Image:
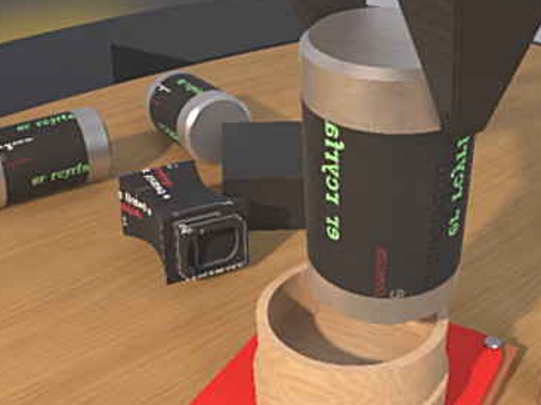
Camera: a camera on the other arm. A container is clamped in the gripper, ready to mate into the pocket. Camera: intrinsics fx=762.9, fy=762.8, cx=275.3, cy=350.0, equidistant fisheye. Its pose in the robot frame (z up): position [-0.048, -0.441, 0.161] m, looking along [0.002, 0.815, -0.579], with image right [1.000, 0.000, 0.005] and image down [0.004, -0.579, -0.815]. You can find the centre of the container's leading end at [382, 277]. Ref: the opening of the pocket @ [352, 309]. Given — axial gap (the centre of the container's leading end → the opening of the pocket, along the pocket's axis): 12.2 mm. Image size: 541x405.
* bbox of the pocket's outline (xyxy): [267, 261, 437, 365]
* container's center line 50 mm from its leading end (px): [389, 117]
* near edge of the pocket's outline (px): [348, 365]
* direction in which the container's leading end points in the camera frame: [0.05, 0.70, 0.71]
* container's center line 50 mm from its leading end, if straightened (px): [388, 109]

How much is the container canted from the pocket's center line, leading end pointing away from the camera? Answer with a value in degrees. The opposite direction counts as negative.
5

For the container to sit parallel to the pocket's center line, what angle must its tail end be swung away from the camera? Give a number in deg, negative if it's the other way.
5

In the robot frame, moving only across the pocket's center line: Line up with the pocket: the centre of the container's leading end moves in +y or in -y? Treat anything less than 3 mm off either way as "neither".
neither

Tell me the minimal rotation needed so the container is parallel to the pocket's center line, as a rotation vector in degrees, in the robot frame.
[-5, 0, 0]

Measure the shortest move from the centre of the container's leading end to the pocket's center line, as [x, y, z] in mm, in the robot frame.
[-8.1, 2.2, -0.2]

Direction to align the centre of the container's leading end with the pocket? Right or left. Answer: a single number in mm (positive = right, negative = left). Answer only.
-8.3

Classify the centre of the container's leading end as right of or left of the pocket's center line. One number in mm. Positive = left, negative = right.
-8.3

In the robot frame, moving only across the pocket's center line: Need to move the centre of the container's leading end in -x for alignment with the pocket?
yes

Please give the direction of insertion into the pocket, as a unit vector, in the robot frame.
[0.05, 0.09, -0.99]

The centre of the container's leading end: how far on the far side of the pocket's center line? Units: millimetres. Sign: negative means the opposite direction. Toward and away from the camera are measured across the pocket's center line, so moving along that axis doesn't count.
-1.3
